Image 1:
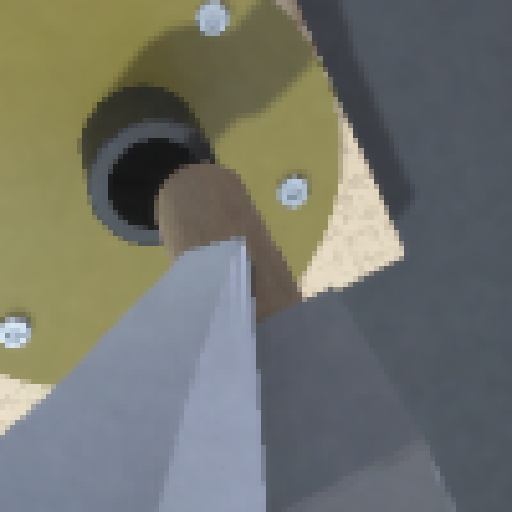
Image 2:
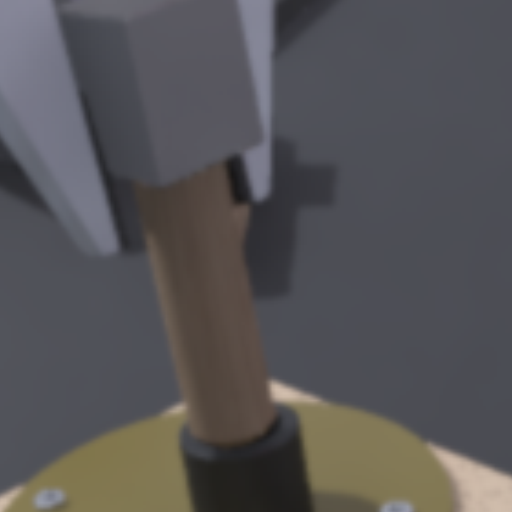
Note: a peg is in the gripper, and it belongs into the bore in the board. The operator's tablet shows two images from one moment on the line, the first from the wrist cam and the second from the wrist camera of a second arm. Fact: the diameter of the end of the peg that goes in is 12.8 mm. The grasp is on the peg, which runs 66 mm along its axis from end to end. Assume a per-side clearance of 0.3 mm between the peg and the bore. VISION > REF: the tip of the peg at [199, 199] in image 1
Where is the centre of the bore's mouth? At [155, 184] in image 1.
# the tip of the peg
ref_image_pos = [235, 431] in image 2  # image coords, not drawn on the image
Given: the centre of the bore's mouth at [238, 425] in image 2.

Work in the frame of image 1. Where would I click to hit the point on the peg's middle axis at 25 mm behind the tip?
[240, 296]
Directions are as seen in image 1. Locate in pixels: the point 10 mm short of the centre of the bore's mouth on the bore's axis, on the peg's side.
[165, 214]
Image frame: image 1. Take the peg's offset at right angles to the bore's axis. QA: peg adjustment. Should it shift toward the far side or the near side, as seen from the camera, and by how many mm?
Near side, 3 mm
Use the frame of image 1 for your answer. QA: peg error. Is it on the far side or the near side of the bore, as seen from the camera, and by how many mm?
Far side, 3 mm
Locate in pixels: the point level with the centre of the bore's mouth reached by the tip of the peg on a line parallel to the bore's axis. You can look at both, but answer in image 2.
[237, 445]
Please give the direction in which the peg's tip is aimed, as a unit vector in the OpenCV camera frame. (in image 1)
[-0.19, -0.26, 0.95]
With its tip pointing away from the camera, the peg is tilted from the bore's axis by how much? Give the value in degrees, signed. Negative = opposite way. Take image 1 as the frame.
-2
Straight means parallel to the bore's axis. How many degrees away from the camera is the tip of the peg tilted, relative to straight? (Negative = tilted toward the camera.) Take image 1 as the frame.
-2°
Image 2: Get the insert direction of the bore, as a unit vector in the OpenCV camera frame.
[0.17, 0.94, 0.31]
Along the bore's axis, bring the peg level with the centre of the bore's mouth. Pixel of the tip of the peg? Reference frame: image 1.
[196, 192]
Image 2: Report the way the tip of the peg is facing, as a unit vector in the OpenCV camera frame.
[0.20, 0.92, 0.33]
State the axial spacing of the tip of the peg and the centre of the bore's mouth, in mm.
2
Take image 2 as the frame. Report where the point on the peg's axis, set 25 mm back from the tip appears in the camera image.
[201, 276]
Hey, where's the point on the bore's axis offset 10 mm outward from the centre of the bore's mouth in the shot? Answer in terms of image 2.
[228, 365]
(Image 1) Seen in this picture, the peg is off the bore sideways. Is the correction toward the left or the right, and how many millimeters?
Toward the left, 5 mm
